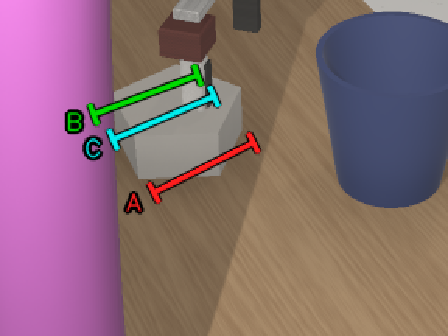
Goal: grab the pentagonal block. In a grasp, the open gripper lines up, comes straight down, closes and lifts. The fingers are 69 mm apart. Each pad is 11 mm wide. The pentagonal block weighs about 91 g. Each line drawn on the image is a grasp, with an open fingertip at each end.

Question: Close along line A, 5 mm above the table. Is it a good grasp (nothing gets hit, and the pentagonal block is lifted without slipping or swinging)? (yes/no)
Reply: no
